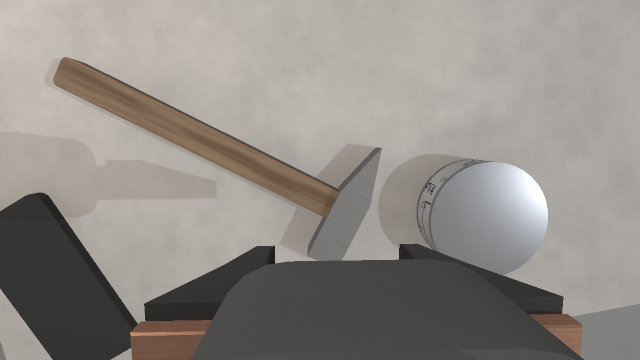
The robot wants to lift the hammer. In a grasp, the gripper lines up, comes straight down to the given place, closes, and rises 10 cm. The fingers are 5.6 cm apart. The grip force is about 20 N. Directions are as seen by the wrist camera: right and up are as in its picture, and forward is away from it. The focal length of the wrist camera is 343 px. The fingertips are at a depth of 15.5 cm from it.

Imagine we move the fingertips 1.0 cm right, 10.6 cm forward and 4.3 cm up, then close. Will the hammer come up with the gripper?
No.

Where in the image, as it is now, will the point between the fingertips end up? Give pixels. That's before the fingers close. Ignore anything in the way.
[343, 169]

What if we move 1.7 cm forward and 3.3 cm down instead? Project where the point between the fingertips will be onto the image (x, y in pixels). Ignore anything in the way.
[336, 315]

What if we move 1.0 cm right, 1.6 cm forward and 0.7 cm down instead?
[355, 264]
